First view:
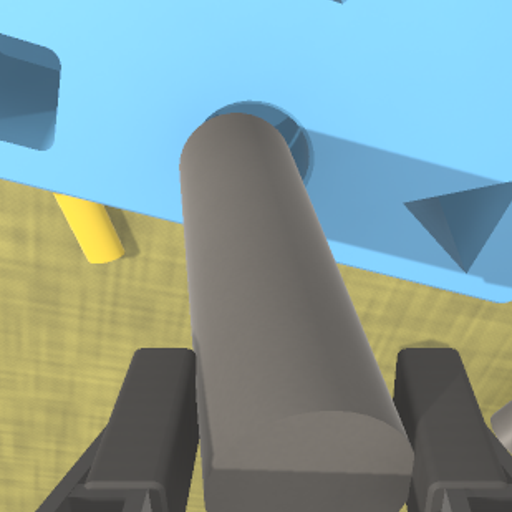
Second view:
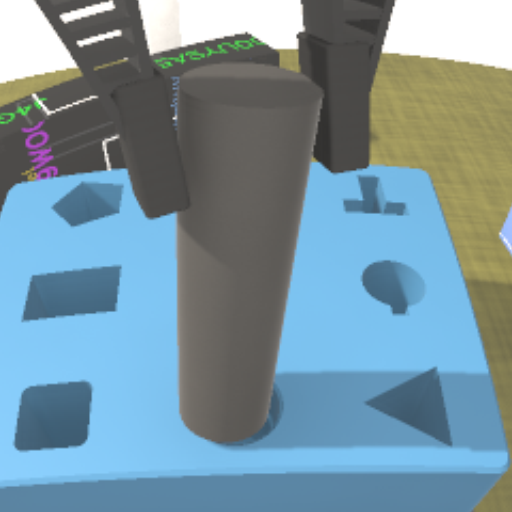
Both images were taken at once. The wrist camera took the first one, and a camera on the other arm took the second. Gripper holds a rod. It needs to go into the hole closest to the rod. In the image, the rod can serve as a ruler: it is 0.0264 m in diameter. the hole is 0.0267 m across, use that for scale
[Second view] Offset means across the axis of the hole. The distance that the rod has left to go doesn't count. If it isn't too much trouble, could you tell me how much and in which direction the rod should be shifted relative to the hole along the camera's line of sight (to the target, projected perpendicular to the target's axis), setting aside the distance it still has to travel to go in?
2 mm away from the camera

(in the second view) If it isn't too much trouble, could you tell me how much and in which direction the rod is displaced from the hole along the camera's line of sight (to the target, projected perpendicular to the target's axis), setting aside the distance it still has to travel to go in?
2 mm toward the camera

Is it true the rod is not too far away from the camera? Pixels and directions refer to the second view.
Yes

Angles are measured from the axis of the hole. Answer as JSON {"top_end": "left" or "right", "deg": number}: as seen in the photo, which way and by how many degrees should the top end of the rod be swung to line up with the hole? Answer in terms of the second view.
{"top_end": "left", "deg": 4.8}

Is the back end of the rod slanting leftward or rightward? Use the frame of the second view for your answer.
It slants rightward.

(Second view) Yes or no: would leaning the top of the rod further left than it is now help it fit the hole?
yes

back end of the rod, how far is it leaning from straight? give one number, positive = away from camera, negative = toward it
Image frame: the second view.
+7.5°

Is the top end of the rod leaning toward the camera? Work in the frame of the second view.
No

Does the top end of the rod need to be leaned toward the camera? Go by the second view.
Yes

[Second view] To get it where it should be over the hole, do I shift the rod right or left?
right

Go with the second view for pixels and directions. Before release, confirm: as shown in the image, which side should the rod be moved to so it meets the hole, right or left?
Right
